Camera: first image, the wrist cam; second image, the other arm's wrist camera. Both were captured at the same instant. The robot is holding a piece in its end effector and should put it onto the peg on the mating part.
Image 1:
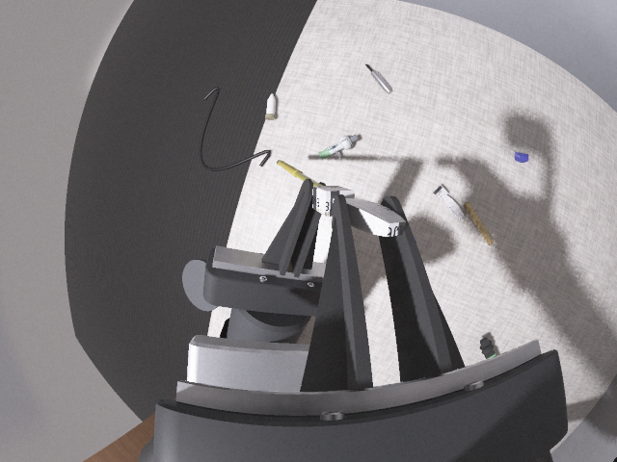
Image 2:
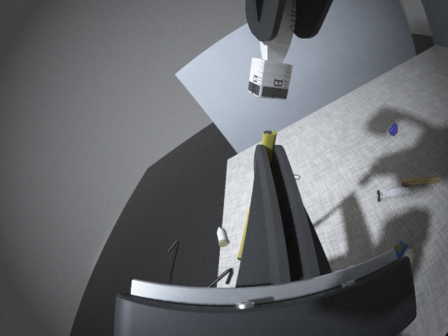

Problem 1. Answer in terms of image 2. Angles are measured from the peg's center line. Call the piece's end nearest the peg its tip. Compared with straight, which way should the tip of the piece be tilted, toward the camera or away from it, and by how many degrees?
Away from the camera, 5°
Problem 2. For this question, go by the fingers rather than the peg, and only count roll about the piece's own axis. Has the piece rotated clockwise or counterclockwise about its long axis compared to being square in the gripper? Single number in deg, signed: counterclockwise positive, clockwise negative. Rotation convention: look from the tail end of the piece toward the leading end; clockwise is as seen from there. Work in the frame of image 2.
-1
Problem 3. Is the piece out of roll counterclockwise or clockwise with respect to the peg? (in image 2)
counterclockwise
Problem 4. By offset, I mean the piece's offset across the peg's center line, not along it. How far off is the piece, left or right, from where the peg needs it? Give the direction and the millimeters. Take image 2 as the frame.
4 mm left
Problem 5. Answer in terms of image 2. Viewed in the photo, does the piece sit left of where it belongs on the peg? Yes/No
Yes
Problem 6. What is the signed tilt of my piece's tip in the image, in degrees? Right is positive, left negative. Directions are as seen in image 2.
-3°
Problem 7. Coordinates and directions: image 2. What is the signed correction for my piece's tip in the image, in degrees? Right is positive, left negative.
3°
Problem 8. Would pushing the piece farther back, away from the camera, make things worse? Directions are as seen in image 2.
No
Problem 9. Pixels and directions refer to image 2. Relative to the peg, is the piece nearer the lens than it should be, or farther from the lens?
Nearer
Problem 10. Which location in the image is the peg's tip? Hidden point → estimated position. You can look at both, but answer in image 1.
(322, 190)
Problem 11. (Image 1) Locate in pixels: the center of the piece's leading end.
(325, 197)
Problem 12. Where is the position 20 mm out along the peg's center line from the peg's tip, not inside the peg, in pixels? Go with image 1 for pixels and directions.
(335, 198)
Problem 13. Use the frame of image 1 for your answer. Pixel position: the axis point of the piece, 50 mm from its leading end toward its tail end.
(392, 227)
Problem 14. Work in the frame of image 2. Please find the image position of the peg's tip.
(270, 131)
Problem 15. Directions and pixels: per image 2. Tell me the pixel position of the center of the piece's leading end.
(266, 95)
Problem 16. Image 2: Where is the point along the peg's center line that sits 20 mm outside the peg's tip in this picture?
(276, 91)
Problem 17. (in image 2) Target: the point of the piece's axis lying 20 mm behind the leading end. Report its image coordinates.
(274, 49)
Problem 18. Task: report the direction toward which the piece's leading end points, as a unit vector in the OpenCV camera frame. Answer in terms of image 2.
[-0.08, 0.81, 0.58]
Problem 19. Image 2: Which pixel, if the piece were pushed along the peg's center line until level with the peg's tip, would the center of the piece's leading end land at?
(262, 132)
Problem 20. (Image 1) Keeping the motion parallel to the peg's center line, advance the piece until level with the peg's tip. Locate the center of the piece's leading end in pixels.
(315, 189)
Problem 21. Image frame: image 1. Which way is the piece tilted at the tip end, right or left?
Left
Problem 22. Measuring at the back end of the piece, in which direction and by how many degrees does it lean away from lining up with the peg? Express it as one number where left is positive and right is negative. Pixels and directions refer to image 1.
-6°
